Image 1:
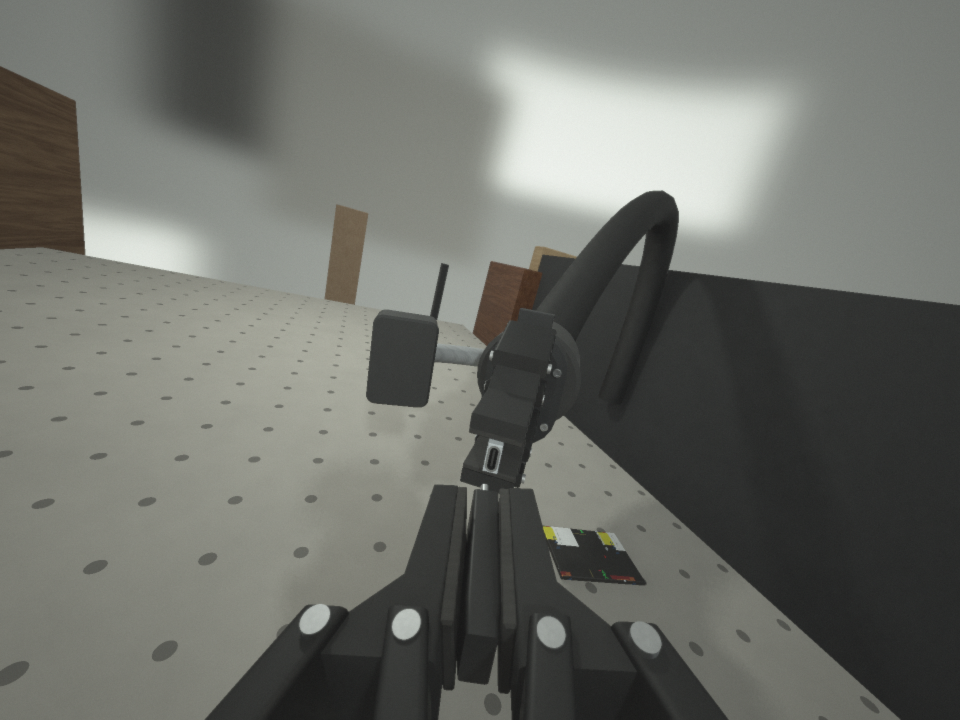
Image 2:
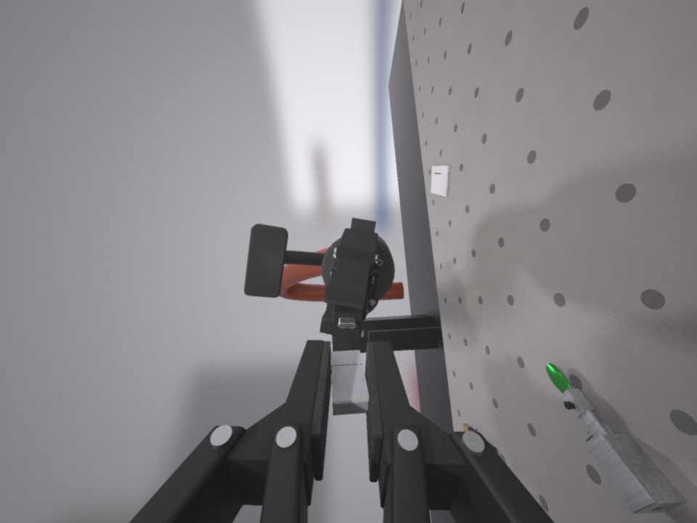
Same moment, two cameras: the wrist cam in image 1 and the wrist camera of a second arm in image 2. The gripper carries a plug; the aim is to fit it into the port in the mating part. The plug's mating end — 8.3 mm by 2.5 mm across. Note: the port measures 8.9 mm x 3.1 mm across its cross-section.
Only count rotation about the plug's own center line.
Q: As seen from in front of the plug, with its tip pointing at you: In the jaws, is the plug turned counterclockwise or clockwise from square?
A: counterclockwise
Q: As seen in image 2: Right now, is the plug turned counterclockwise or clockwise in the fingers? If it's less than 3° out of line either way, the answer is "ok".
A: counterclockwise
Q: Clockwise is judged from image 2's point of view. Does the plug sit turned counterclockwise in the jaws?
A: yes
